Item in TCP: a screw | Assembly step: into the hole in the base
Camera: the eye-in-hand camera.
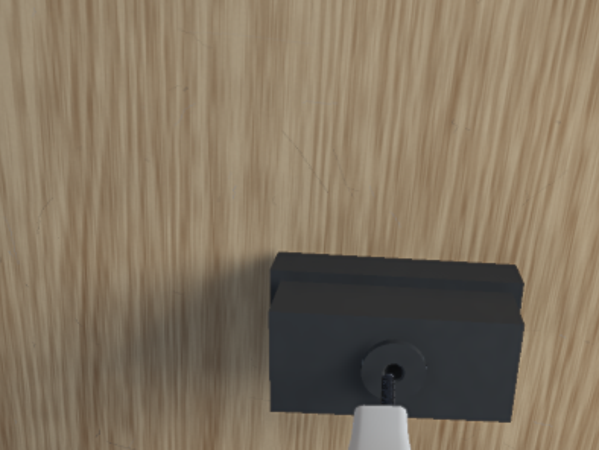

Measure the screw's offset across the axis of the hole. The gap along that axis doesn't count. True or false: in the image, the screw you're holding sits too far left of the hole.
True

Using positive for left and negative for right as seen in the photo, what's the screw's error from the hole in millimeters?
+1.3 mm

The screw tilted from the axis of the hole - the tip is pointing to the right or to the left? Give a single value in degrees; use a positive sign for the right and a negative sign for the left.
0.1

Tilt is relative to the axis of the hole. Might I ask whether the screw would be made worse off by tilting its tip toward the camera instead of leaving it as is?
Yes
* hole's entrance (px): (393, 372)
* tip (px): (388, 378)
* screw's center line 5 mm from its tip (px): (387, 392)
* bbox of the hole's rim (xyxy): [384, 364, 402, 380]
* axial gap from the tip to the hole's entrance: 2.7 mm
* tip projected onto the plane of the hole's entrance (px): (388, 372)
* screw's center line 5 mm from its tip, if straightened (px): (387, 389)
